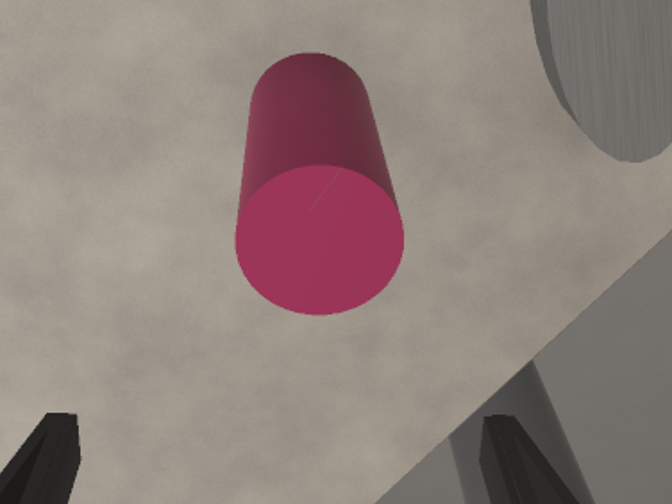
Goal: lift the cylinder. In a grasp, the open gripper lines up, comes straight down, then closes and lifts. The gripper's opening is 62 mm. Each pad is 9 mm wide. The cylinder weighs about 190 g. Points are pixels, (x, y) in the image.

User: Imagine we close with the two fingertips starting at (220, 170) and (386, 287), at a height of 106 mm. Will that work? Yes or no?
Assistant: Yes
